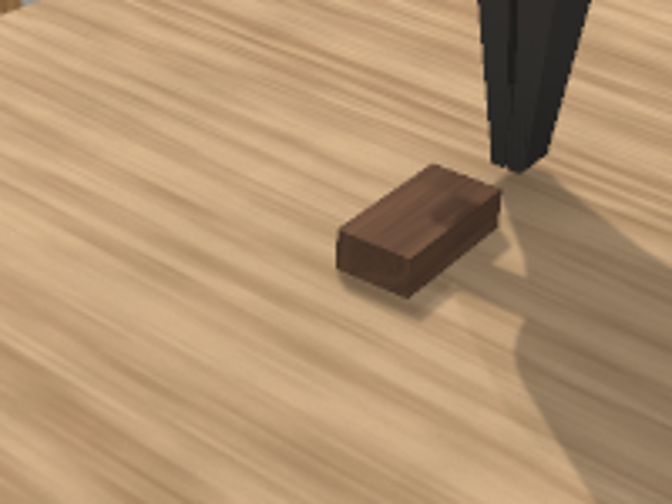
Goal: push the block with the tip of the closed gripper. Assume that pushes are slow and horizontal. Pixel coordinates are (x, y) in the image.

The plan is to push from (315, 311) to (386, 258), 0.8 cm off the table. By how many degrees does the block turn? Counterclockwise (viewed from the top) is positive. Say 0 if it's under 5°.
0
